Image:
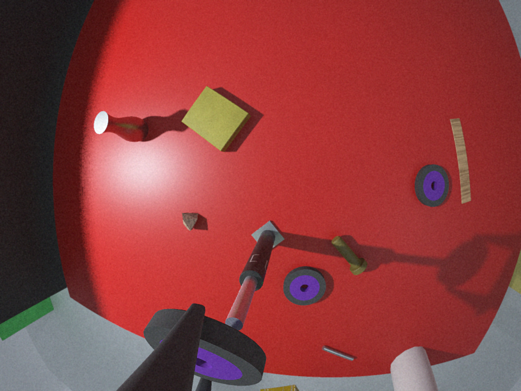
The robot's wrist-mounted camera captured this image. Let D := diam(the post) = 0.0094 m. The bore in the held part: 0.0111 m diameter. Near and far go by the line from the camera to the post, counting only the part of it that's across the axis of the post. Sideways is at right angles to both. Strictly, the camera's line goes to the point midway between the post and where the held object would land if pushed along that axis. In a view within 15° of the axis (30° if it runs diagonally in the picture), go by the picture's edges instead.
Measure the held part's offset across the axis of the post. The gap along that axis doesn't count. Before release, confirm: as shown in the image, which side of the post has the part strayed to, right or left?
Left
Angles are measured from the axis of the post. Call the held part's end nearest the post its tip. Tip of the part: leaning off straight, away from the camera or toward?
Toward
